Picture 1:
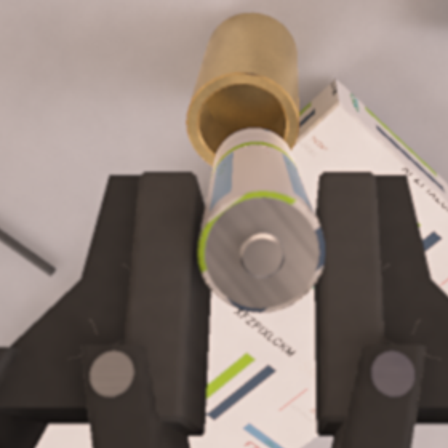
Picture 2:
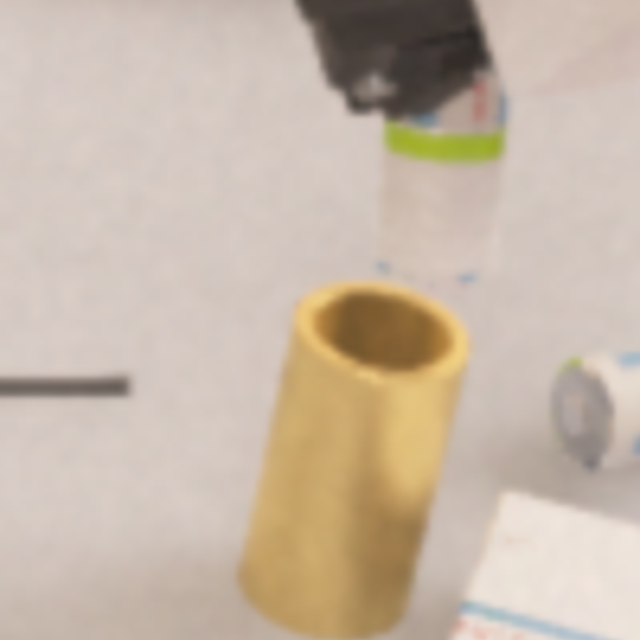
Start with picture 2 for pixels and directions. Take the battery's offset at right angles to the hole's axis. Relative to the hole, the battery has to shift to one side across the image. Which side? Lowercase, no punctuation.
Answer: left

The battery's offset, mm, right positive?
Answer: 4.2 mm

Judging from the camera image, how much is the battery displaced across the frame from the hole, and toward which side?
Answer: 4.2 mm toward the right

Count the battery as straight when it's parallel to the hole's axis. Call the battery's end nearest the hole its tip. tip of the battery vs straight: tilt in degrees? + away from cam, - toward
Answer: -15.3°

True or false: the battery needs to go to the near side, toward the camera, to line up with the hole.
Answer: False

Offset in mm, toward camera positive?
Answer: 1.0 mm

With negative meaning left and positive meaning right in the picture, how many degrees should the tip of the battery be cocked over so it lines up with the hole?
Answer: -7.9°

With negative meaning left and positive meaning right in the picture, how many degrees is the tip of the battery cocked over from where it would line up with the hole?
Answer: 7.9°

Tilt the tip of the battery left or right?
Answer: Left
